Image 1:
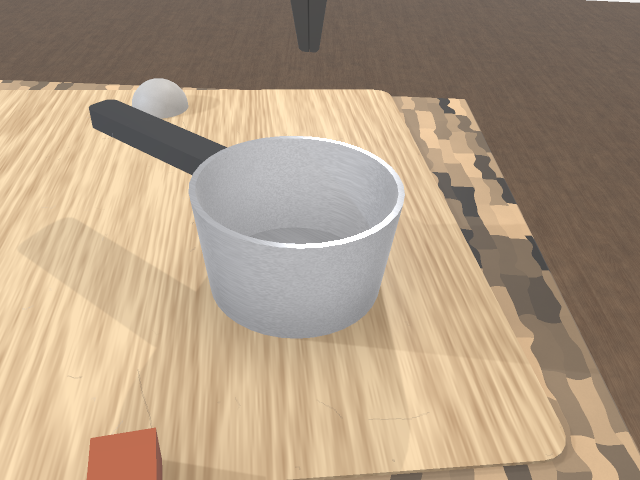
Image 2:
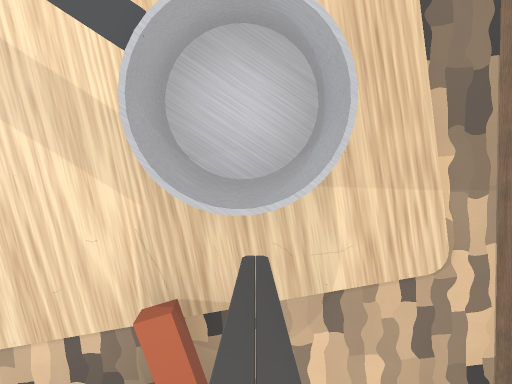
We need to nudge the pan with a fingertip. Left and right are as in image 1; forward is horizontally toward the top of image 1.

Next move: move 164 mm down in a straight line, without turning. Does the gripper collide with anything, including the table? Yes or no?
Yes
